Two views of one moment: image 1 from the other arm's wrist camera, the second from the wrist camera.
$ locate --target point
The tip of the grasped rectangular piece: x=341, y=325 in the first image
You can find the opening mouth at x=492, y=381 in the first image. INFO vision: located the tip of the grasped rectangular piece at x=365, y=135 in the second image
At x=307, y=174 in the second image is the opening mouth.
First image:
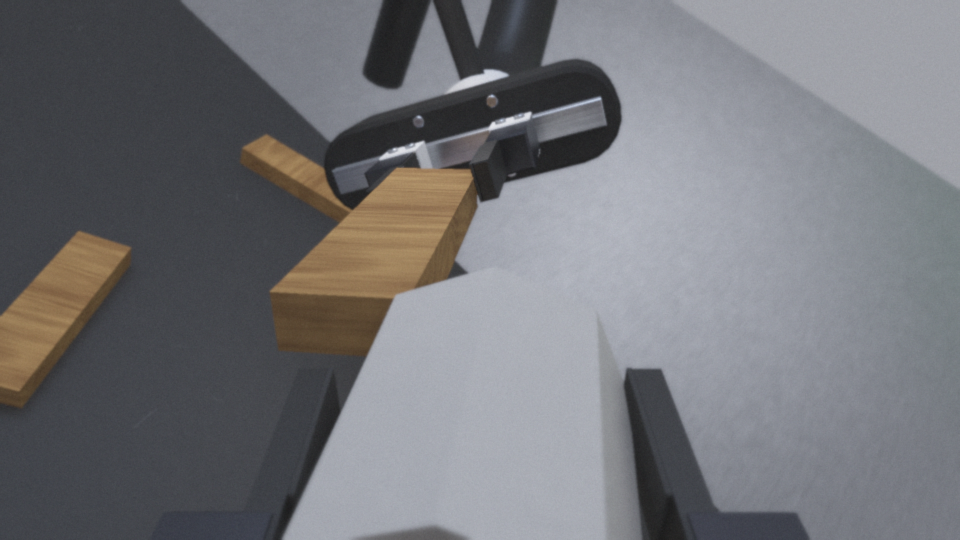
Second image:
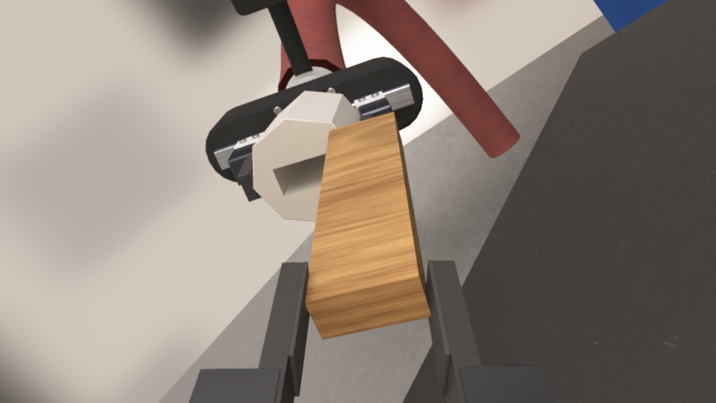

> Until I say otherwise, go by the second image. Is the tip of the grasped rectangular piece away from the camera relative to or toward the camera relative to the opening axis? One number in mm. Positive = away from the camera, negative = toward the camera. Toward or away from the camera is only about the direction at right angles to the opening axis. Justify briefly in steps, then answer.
The second image: leading end at x=365, y=135, opening at x=307, y=174
The first image: leading end at x=341, y=325, opening at x=492, y=381
Let g be the gap along the axis, d the offset away from the second image's camera, and s the offset to the right in the second image
s ≈ 19.8 mm
In the second image it looks -25.0 mm out along the axis: 0.4 g + 0.91 d - 0.1 s = -25.0
In the first image it looks 5.2 mm out along the axis: 0.65 g - 0.56 d - 0.51 s = 5.2
Solving: g = 1.3 mm, d = -25.9 mm
So: -25.9
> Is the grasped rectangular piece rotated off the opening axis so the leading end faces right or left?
left
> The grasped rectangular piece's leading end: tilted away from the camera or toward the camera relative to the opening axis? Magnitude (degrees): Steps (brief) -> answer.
Leading end at x=365, y=135
50 mm back along its center line: x=366, y=196
If it were straight, that would be at x=359, y=180
The difference has a component of 13.8 px away from the camera
At about 2.74 px/mm, that's 13.8 / 2.74 = 5.0 mm
Its tail end leans asin(5.0 / 50) = 6° that way, so its leading end points toward the camera
So: toward, 6°
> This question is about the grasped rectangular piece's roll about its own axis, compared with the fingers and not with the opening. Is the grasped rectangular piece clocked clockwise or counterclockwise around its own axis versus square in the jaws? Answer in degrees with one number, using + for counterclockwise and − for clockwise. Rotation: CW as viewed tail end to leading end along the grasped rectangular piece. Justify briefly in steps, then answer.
Across its leading end, its midline runs from x=334, y=144 to x=397, y=126
Square in the fingers, that would run from x=332, y=135 to x=398, y=134
So it's rolled about 16° counterclockwise
So: 16
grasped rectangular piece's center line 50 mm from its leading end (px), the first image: x=401, y=239
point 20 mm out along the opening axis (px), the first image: x=502, y=324
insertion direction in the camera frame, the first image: [-0.13, 0.50, -0.85]
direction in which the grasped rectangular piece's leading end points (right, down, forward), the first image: [-0.13, 0.39, -0.91]
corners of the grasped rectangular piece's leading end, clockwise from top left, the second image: x=329, y=130, x=393, y=111, x=401, y=140, x=339, y=157
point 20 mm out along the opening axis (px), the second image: x=300, y=192
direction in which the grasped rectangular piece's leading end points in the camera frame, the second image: [0.01, -0.53, 0.85]
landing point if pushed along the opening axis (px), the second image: x=365, y=134
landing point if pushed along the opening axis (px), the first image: x=339, y=329
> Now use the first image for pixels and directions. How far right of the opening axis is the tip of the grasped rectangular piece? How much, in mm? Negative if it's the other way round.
-32.4
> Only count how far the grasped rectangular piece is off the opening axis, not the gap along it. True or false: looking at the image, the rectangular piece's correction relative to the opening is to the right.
True
